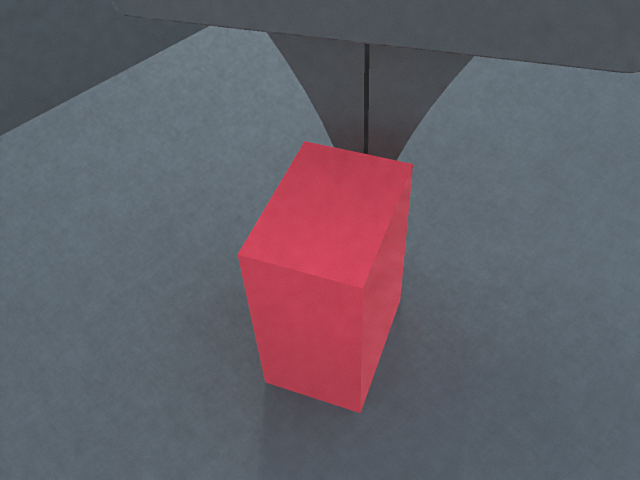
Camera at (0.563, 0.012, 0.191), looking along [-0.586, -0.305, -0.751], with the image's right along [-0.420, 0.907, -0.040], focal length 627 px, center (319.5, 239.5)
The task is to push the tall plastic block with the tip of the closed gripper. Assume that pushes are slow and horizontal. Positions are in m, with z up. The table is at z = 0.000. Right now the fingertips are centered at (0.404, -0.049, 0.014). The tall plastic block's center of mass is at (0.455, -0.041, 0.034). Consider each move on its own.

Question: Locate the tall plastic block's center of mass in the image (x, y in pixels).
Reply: (333, 281)

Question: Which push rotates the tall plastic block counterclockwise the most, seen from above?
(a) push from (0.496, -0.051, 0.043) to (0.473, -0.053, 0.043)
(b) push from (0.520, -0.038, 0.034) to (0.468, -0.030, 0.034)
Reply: (b)
